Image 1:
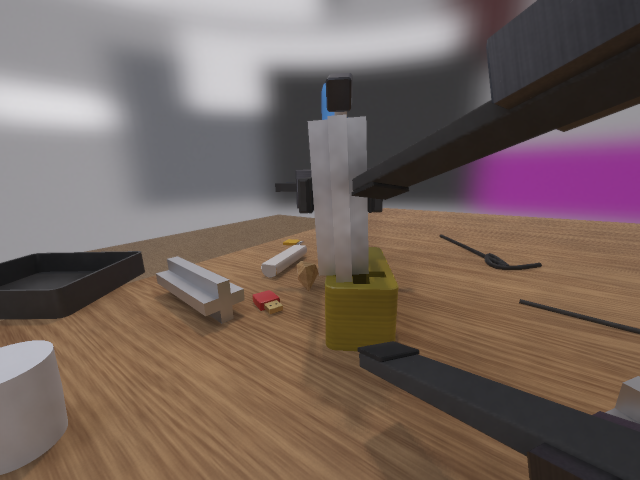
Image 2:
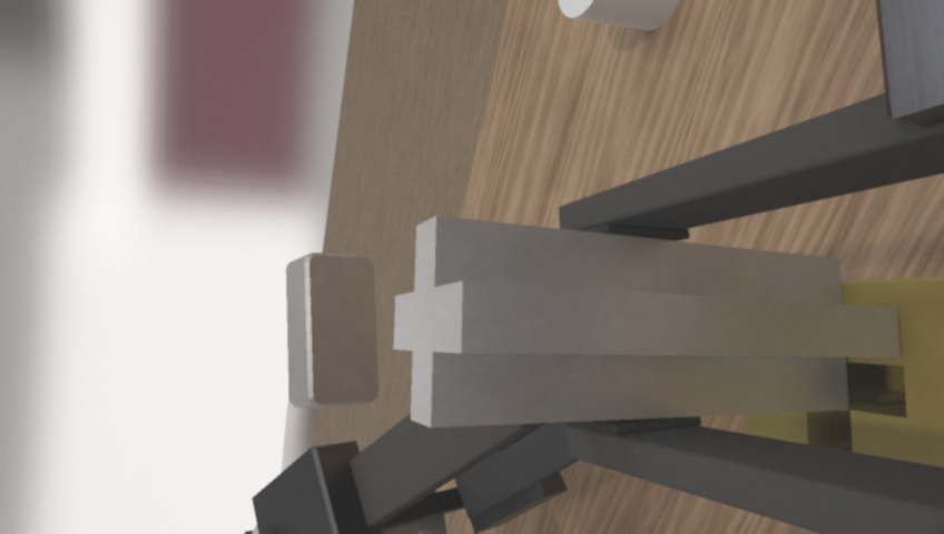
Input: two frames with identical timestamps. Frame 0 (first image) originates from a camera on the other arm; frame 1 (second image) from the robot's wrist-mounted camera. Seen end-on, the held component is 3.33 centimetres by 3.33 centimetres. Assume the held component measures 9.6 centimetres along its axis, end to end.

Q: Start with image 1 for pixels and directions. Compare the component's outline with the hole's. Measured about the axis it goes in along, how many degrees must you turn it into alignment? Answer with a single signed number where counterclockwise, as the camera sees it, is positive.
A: -2 degrees
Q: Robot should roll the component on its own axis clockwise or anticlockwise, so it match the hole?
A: clockwise
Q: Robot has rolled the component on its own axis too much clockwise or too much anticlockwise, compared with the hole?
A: anticlockwise
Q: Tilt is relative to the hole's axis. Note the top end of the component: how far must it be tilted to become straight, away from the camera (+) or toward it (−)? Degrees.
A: 2°
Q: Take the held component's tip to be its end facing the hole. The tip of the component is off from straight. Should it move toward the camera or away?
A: toward
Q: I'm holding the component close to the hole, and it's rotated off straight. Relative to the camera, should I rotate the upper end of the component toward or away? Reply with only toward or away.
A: away
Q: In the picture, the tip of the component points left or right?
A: right
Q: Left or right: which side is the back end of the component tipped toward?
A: Left
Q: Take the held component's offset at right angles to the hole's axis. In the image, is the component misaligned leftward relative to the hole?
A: Yes
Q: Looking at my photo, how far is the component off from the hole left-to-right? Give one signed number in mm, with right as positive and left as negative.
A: -11.5 mm
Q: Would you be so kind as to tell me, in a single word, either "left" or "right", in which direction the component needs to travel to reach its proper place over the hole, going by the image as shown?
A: right
